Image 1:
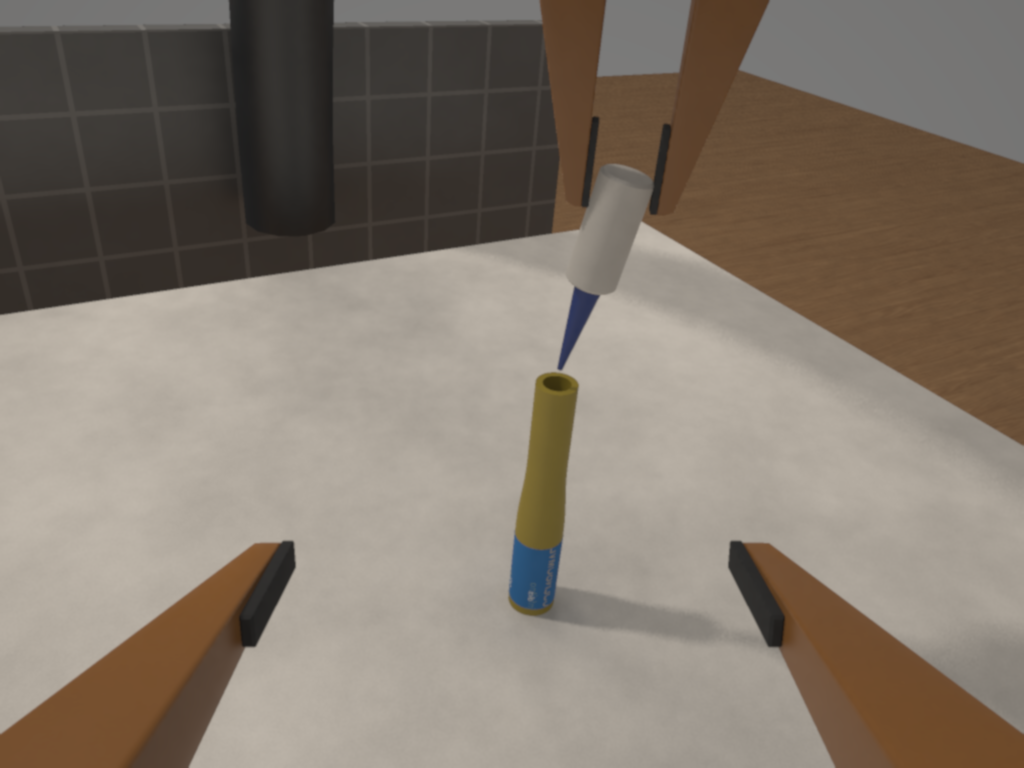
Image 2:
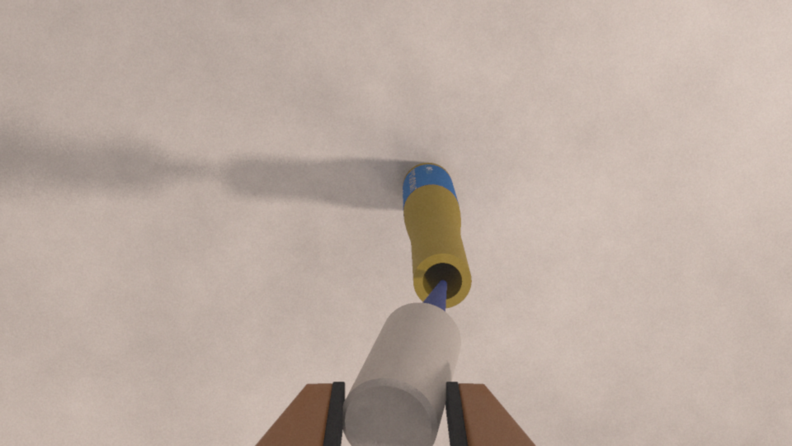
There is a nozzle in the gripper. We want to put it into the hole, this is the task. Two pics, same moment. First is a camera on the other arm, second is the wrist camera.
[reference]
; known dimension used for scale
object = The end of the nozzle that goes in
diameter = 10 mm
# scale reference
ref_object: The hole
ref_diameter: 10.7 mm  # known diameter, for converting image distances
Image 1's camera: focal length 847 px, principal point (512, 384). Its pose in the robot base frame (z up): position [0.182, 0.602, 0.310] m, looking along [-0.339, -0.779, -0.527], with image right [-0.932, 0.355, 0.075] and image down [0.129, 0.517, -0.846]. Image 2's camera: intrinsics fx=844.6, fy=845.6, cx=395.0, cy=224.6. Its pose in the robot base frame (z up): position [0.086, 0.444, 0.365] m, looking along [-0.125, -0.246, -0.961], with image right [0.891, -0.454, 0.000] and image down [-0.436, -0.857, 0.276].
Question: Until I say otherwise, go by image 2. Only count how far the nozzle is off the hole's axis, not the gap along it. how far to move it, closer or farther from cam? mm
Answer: farther, 2 mm
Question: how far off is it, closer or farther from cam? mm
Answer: closer, 2 mm
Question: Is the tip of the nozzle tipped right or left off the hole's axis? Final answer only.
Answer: Right
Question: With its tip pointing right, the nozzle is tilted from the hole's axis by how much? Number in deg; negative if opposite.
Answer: 11
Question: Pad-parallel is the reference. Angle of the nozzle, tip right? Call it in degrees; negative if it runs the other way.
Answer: 11
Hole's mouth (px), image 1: (557, 383)
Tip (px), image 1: (559, 369)
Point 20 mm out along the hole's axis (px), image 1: (563, 335)
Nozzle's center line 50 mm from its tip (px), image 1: (604, 242)
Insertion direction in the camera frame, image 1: [-0.07, 0.85, 0.53]
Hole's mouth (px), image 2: (442, 281)
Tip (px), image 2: (442, 283)
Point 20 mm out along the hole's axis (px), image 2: (446, 308)
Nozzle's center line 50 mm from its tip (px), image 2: (410, 367)
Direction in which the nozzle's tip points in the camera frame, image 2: [0.19, -0.28, 0.94]
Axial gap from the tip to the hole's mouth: 0.7 cm
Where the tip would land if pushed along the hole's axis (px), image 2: (441, 274)
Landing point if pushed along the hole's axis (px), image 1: (557, 386)
